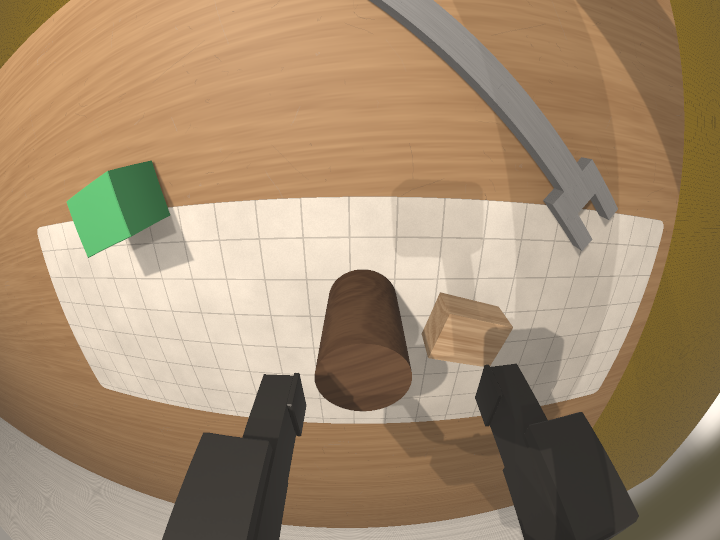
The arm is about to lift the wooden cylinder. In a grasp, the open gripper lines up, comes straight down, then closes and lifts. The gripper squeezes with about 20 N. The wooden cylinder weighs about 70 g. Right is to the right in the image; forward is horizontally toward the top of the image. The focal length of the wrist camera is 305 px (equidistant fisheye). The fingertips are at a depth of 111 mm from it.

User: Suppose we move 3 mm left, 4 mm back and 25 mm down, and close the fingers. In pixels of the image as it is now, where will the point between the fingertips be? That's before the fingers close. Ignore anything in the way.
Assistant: (381, 355)

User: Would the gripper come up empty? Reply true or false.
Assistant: false

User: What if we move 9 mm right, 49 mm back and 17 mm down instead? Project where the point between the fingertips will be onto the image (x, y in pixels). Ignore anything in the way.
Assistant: (401, 425)

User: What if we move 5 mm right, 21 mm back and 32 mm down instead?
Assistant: (394, 371)

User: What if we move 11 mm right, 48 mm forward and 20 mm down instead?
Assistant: (424, 253)

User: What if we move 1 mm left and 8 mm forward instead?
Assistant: (392, 374)
